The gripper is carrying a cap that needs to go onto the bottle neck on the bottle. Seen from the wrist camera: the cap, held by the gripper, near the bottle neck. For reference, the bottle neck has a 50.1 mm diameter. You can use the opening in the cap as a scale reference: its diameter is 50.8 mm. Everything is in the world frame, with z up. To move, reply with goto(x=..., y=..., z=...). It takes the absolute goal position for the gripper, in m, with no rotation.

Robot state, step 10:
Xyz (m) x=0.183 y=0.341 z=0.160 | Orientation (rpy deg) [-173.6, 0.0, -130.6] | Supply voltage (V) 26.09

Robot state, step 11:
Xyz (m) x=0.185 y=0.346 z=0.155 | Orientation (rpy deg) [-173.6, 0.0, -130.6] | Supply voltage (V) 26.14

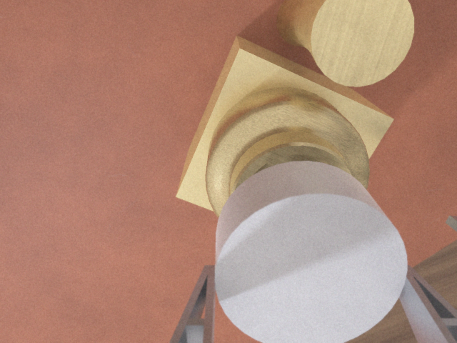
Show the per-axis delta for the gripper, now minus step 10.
x=0.002 y=0.005 z=-0.005

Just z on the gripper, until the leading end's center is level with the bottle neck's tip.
goto(x=0.185, y=0.346, z=0.133)
